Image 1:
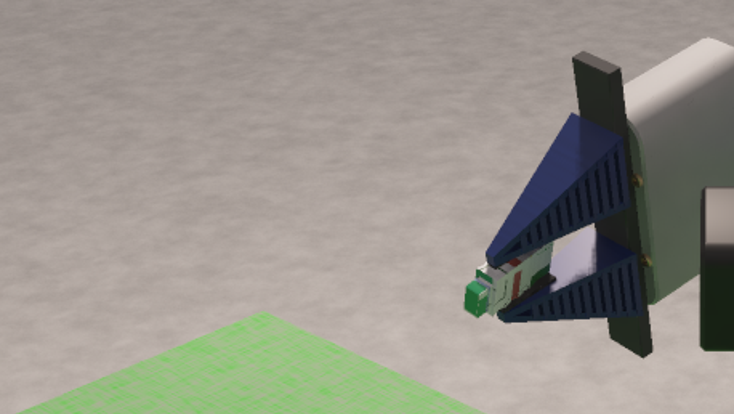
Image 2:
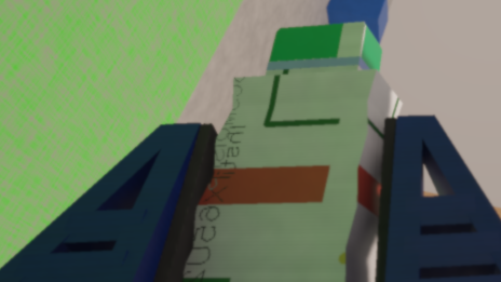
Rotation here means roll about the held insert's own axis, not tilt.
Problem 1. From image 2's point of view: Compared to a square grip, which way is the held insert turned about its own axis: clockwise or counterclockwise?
Counterclockwise
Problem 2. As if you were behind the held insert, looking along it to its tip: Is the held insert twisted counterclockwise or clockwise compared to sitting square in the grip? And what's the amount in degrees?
Counterclockwise, 13°
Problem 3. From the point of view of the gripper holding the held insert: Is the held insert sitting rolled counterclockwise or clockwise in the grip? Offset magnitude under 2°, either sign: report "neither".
Counterclockwise
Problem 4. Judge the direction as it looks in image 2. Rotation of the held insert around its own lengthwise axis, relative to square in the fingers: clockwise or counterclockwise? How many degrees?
Counterclockwise, 13°
